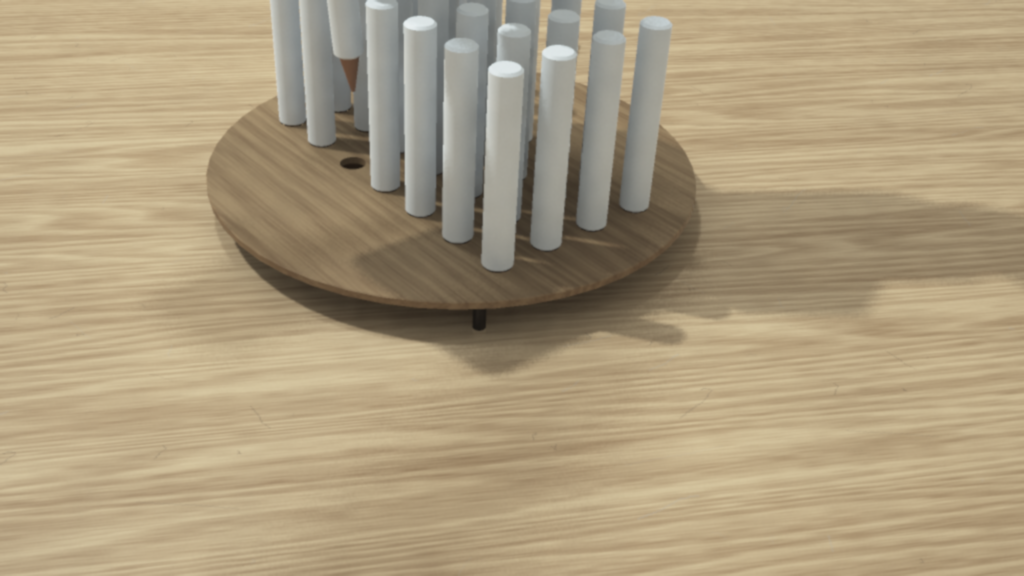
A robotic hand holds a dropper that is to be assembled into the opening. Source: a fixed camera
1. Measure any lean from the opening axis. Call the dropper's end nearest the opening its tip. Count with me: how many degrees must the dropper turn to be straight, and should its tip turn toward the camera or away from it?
4 degrees, toward the camera.
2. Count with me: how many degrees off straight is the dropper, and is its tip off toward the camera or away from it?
4 degrees, away from the camera.
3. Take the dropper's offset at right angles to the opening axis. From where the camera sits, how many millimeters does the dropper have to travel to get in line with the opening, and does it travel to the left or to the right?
1.3 mm, to the left
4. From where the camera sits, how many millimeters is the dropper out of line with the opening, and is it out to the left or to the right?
1.3 mm, to the right
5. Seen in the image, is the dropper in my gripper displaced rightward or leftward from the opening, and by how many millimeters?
Rightward, 1.3 mm
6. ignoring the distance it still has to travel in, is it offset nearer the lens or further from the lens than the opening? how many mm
nearer the lens, 1.7 mm
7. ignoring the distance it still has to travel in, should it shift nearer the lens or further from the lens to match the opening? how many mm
further from the lens, 1.7 mm
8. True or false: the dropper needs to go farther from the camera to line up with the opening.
True
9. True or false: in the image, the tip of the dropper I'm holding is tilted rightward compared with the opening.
True
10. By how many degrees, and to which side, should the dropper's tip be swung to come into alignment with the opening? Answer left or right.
4 degrees, left
